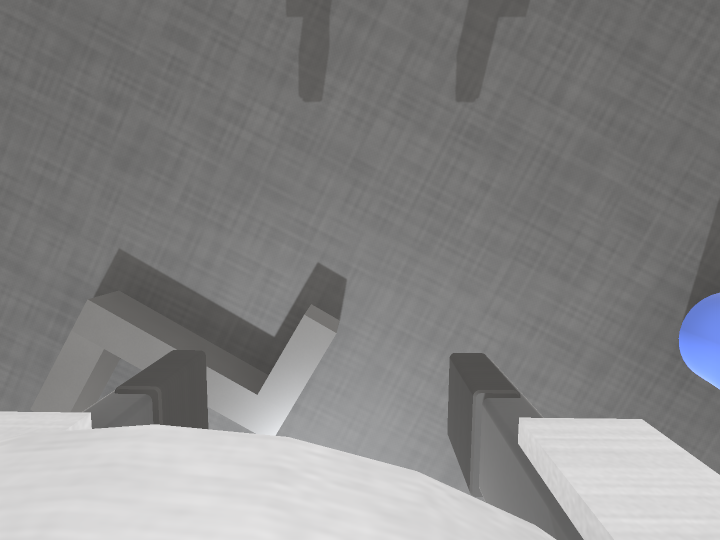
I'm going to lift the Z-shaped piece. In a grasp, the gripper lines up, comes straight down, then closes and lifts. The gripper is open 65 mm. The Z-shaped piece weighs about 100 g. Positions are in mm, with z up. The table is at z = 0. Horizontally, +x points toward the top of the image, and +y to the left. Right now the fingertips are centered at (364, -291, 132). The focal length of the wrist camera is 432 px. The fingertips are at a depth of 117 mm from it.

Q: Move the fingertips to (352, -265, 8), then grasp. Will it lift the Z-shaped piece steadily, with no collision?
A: Yes.

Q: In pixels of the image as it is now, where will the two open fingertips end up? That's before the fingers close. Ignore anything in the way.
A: (241, 325) and (357, 327)

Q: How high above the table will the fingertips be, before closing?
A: 8 mm
